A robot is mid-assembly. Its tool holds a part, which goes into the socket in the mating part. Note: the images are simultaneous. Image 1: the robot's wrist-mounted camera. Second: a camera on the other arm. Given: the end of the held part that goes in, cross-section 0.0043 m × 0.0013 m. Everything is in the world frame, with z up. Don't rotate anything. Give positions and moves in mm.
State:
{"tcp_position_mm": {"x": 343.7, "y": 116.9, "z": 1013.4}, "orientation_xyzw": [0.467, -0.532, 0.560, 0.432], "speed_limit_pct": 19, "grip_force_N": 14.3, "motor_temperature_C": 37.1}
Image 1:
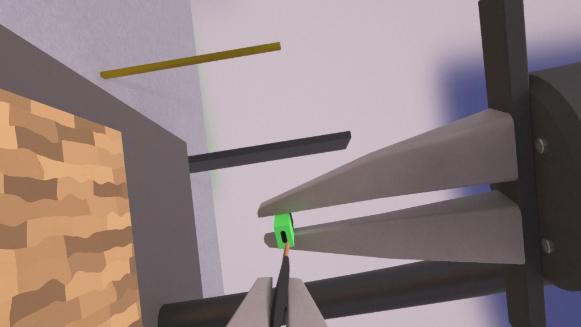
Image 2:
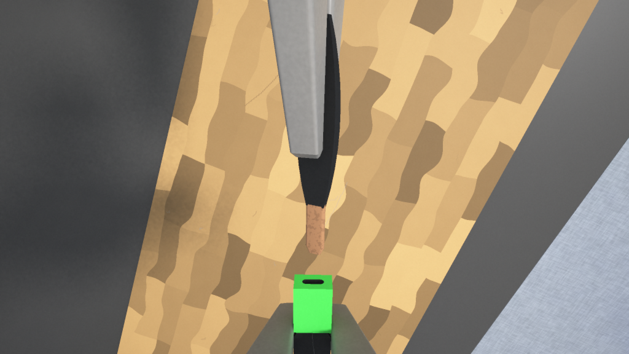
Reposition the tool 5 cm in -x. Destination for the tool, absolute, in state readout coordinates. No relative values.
{"x": 293.7, "y": 116.9, "z": 1013.4}
